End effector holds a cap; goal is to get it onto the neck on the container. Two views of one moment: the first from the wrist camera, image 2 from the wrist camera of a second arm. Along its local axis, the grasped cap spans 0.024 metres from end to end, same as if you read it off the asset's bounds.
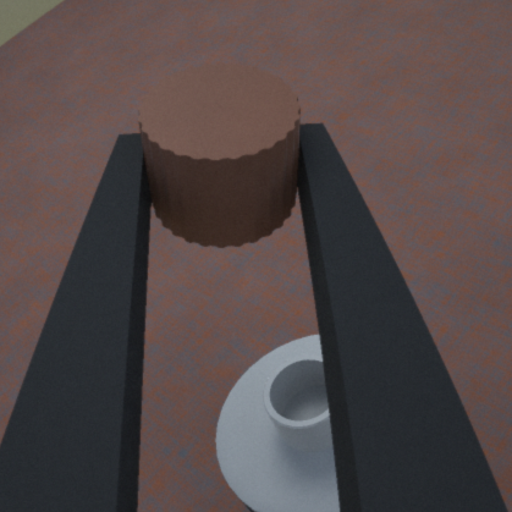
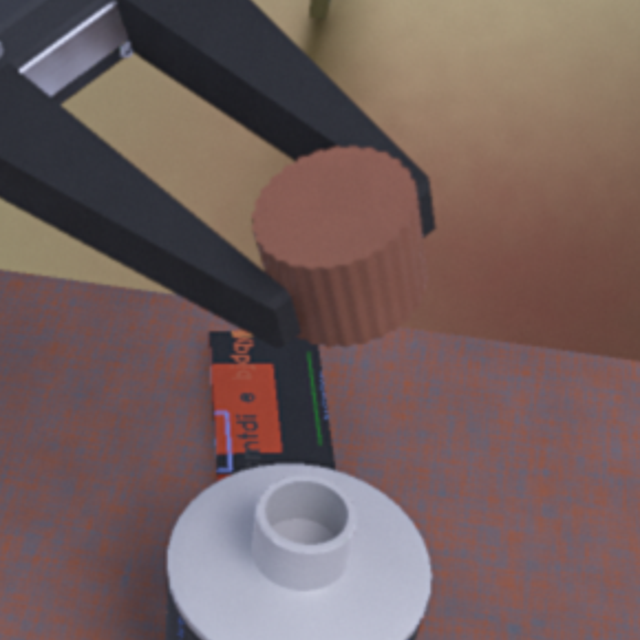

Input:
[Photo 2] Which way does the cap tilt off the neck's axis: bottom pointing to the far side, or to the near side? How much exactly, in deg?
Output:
Far side, 10°
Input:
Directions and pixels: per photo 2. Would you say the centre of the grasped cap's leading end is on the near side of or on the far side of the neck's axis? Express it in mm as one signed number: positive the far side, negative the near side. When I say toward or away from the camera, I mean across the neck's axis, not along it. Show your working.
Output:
Photo 2: bottom at (349, 287), neck at (306, 512)
Photo 1: bottom at (223, 193), neck at (303, 389)
Let g be the gap along the axis, d the offset away from photo 2's camera, and s the offset to the right in photo 2
s ≈ 1.1 mm
In photo 2 it looks 49.1 mm out along the axis: 0.64 g + 0.77 d = 49.1
In photo 1 it looks 46.8 mm out along the axis: 0.55 g - 0.39 d + 0.74 s = 46.8
Solving: g = 81.1 mm, d = -3.6 mm
=> -3.6
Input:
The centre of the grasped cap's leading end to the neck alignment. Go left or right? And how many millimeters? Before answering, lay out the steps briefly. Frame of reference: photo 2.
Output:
Bottom at (349, 287), neck at (306, 512)
Gap along the axis ≈ 80.7 mm
Pushed straight on, it lands at (309, 522)
Its miss has a component of 4.2 px right
Scale that way ≈ 3.79 px/mm
Offset = 4.2 / 3.79 = 1.1 mm
=> Left, 1.1 mm
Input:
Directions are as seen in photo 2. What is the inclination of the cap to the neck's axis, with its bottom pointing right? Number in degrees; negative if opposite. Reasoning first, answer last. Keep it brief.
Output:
Bottom at (349, 287)
20 mm back along its center line: (335, 221)
If it were straight, that would be at (362, 210)
The difference has a component of 25.0 px left
At about 5.01 px/mm, that's 25.0 / 5.01 = 5.0 mm
Its back end leans asin(5.0 / 20) = 14° that way, so its bottom points right
=> 14
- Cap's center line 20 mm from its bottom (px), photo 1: (219, 123)
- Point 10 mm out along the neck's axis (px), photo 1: (296, 372)
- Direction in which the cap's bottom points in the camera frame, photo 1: [0.09, 0.68, 0.73]
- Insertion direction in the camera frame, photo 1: [0.37, 0.68, 0.63]
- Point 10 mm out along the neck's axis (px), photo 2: (310, 488)
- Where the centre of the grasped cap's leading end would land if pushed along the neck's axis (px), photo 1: (308, 379)
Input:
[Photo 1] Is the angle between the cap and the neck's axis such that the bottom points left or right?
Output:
Left
